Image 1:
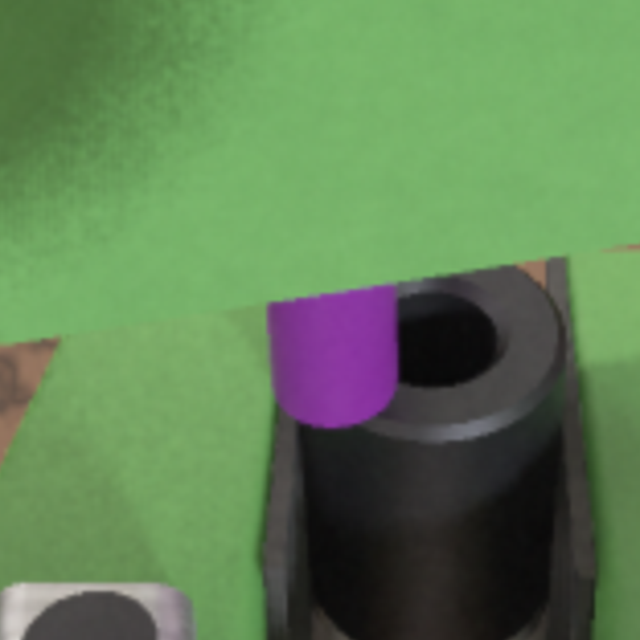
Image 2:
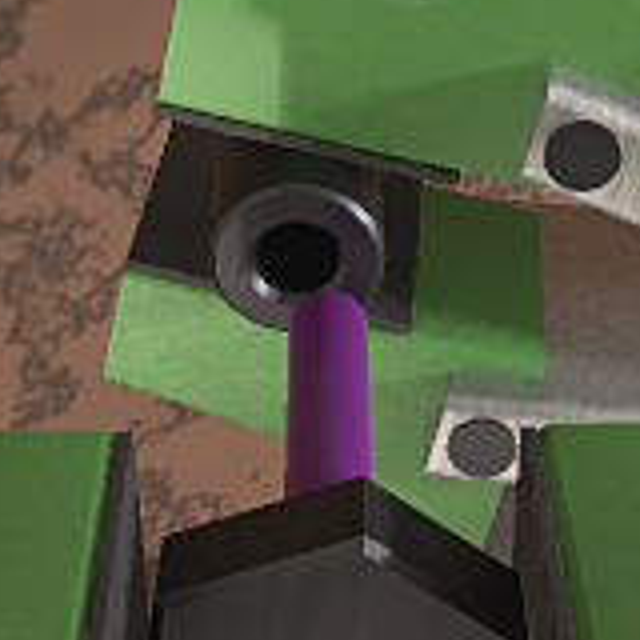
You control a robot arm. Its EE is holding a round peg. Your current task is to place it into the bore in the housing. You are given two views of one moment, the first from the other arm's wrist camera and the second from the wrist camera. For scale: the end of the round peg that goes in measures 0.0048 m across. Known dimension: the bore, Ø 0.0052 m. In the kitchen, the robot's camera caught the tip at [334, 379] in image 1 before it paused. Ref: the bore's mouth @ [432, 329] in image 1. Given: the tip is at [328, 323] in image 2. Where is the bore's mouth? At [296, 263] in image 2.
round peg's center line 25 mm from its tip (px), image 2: [329, 615]

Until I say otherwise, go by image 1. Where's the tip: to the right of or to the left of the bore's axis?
left

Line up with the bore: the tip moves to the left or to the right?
right

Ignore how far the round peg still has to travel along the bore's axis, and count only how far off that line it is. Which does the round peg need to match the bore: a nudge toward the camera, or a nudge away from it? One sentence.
It needs a nudge away from the camera.

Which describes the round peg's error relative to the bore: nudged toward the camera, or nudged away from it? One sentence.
It's nudged toward the camera.
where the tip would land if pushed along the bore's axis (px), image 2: [328, 321]
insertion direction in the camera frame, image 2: [-0.01, -0.51, 0.86]
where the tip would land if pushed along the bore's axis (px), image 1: [334, 381]
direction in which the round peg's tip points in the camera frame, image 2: [0.00, -0.51, 0.86]

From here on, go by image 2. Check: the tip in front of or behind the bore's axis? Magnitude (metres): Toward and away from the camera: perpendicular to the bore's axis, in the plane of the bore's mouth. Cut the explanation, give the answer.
behind, 0.0043 m

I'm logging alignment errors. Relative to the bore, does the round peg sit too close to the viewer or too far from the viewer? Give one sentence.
It sits too far from the viewer.
